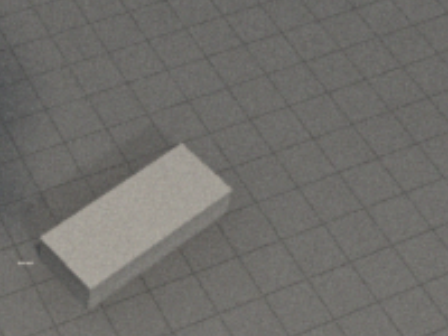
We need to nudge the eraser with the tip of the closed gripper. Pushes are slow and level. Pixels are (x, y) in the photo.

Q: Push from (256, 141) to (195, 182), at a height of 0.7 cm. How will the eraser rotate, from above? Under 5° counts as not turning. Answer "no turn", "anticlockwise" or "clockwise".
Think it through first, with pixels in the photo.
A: In the photo, it goes mostly left.
The center of mass is at (136, 224).
The push's line passes through the center of mass.
Pushing left, through the center of mass, slides it with almost no turn.
Answer: no turn
